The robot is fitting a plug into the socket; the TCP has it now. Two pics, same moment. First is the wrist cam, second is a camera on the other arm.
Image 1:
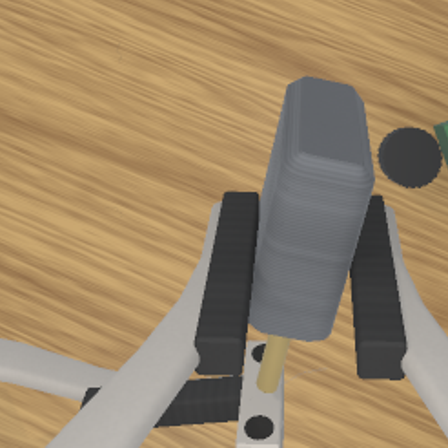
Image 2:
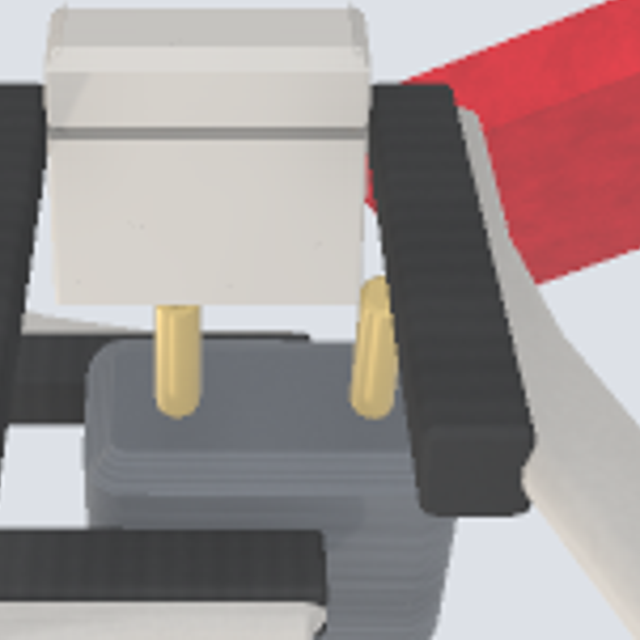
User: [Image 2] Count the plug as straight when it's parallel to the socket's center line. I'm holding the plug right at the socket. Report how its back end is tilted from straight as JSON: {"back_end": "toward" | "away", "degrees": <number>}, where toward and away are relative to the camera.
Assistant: {"back_end": "away", "degrees": 12}
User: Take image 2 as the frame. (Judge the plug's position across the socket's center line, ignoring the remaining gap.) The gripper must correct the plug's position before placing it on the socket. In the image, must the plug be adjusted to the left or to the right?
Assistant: To the left
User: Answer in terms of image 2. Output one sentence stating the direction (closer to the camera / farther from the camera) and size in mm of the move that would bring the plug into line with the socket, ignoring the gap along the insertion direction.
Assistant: Move it 1.2 mm closer to the camera.
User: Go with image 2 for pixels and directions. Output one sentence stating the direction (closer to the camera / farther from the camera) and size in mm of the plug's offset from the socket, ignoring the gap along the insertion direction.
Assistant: The plug is 1.2 mm farther from the camera.
